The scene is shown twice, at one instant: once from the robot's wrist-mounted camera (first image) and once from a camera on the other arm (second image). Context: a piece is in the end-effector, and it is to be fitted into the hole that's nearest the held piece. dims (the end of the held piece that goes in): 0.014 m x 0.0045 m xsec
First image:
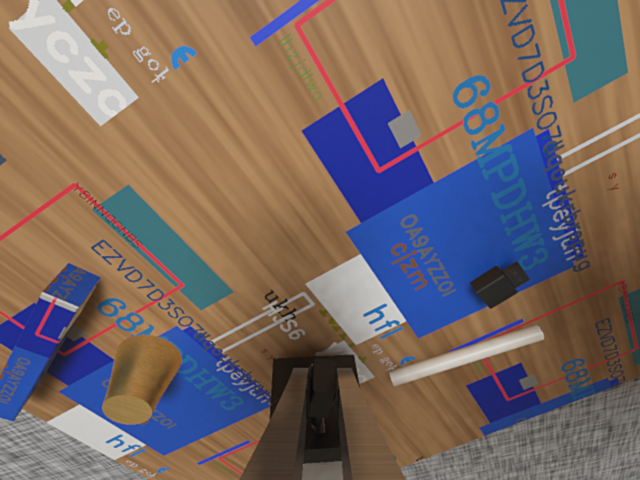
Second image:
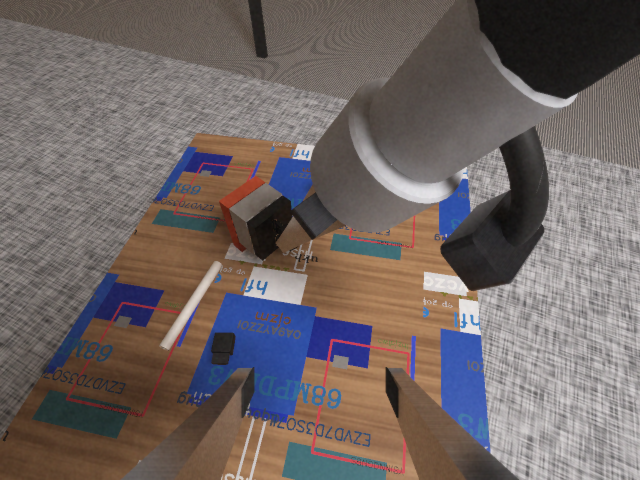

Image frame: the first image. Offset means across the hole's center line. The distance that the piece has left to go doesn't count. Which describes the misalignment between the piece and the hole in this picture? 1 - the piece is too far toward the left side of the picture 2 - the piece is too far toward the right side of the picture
1
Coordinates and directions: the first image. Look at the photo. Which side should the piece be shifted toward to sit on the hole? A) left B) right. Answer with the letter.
B
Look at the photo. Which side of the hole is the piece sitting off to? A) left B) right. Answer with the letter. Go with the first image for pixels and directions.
A
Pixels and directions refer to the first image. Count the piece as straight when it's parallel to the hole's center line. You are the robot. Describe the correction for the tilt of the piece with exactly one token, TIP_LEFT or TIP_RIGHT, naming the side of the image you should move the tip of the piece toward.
TIP_RIGHT
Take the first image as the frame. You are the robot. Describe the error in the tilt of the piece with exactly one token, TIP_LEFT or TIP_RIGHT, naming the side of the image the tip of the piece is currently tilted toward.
TIP_LEFT
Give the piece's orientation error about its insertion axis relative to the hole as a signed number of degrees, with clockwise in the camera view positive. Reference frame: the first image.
4°
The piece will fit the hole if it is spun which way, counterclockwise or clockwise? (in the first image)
counterclockwise
